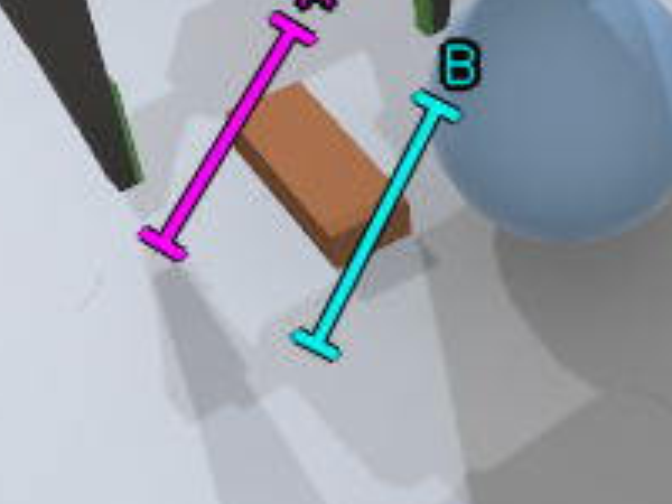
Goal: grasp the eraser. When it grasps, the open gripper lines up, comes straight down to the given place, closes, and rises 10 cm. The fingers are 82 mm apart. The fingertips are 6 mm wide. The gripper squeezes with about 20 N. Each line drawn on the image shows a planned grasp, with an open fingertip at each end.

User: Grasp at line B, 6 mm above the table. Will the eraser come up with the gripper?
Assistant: No.
